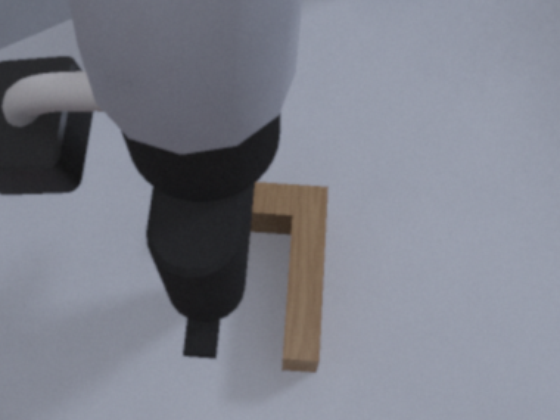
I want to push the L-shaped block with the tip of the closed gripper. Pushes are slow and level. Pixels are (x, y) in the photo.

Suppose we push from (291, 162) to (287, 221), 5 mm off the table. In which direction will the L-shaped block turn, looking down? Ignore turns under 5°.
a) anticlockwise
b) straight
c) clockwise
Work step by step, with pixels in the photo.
In the photo, it goes mostly down.
The center of mass is at (285, 252). Projected to the push's height, it's at (285, 258).
The push's line passes through the center of mass.
Pushing down, through the center of mass, slides it with almost no turn.
Answer: b
